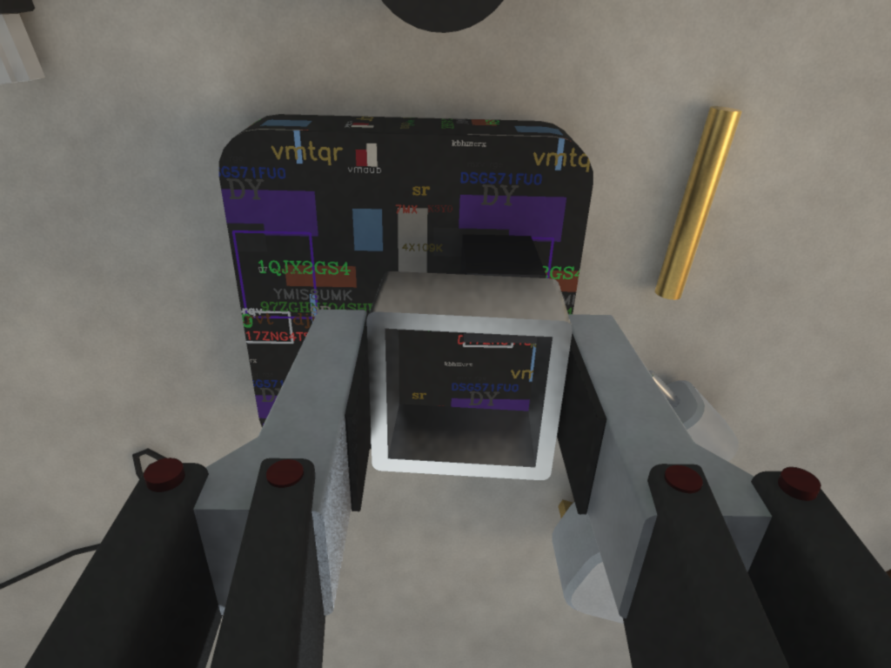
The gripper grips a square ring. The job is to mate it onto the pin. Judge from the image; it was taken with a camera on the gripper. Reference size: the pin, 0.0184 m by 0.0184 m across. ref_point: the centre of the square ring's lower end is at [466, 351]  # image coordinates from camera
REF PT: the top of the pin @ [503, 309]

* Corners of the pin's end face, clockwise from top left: [466, 273], [546, 275], [537, 343], [463, 342]
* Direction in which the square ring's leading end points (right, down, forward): [0.06, -0.47, 0.88]
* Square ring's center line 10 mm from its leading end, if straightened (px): [468, 377]
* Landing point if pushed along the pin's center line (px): [463, 318]
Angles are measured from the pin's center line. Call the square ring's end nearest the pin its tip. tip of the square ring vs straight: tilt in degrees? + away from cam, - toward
+3°
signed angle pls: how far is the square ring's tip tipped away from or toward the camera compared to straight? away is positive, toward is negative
+3°
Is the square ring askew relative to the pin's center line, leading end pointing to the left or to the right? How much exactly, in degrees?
3° right
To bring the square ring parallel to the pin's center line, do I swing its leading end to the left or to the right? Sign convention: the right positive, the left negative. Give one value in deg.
-3
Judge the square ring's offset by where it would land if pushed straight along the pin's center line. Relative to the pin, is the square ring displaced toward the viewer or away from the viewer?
Away from the viewer
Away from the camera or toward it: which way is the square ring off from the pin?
away
